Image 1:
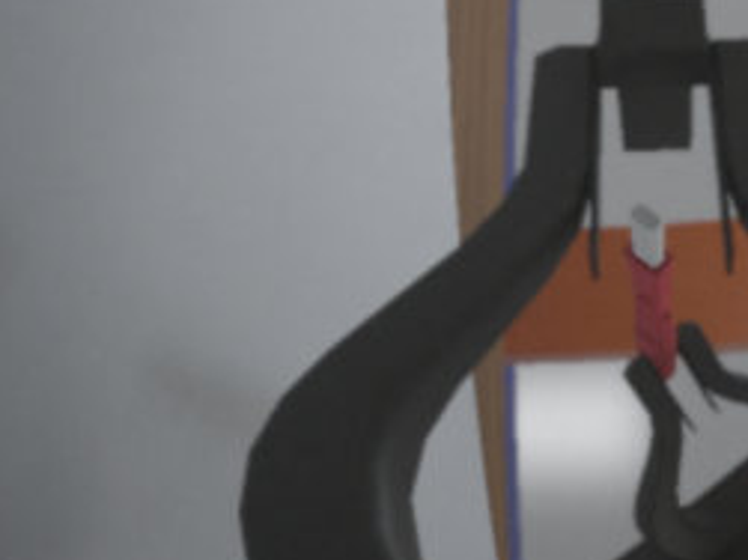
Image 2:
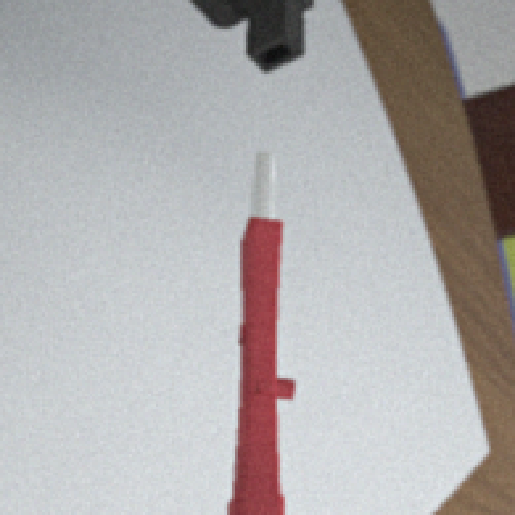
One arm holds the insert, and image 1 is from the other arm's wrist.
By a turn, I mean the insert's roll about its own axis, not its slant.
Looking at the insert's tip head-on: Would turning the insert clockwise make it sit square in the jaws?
yes
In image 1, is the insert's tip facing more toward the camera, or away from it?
toward
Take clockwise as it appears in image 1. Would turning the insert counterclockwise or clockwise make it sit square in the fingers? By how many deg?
11.9° clockwise
